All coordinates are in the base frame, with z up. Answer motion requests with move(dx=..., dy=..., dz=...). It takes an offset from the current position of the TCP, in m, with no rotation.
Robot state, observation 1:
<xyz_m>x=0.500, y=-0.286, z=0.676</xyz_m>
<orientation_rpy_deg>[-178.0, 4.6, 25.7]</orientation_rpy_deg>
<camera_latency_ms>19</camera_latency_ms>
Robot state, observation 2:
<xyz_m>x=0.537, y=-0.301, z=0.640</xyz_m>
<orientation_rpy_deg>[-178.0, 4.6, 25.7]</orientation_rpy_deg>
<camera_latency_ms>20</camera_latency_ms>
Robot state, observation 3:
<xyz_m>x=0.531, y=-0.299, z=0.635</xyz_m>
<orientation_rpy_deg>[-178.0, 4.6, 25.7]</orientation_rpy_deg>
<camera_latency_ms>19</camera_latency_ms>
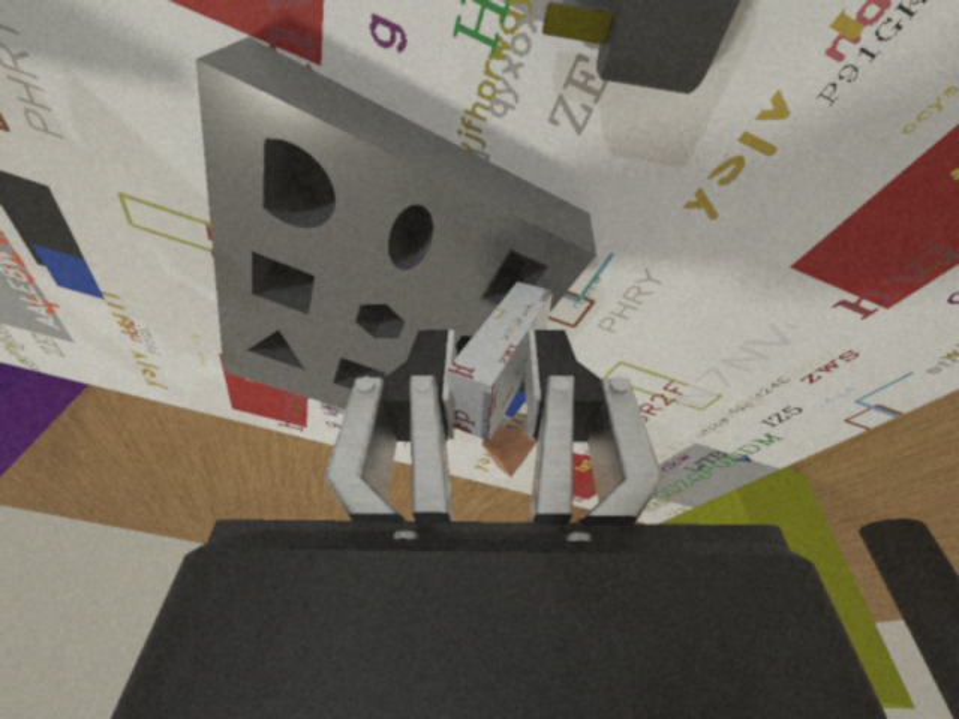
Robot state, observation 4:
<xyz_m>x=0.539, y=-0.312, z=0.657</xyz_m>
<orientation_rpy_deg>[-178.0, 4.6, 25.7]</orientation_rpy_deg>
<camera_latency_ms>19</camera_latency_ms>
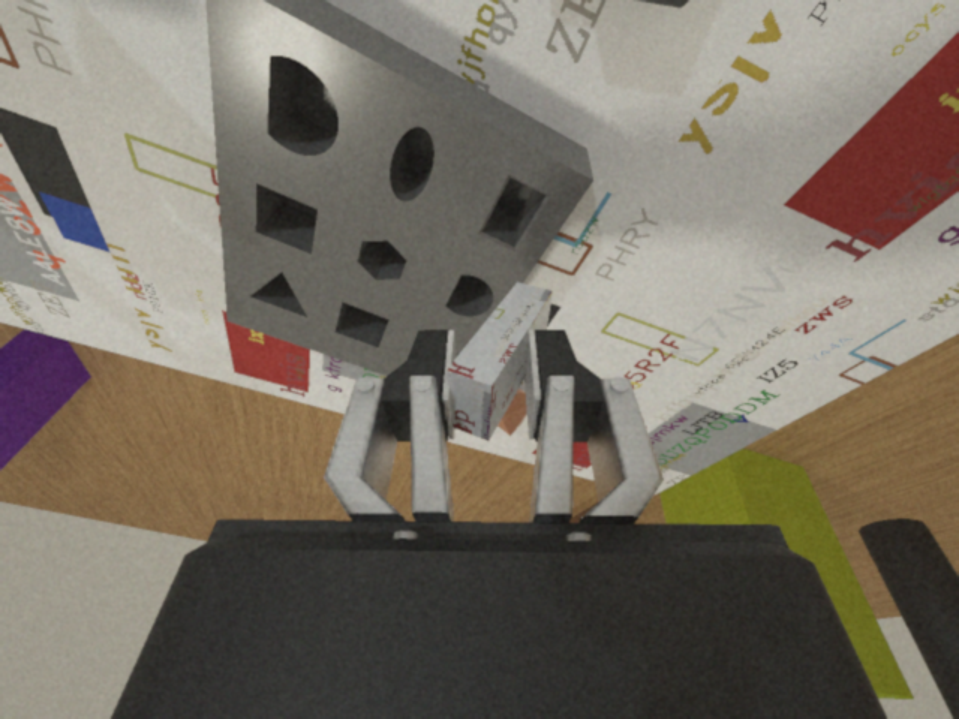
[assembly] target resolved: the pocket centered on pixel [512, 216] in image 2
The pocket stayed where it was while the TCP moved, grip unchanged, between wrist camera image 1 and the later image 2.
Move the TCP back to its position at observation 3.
move(dx=-0.008, dy=0.013, dz=-0.022)

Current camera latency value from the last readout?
19 ms

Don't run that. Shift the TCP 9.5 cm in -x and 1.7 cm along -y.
move(dx=-0.095, dy=-0.017, dz=0.000)

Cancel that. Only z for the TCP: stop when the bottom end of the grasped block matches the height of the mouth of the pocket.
move(dx=0.000, dy=0.000, dz=-0.031)
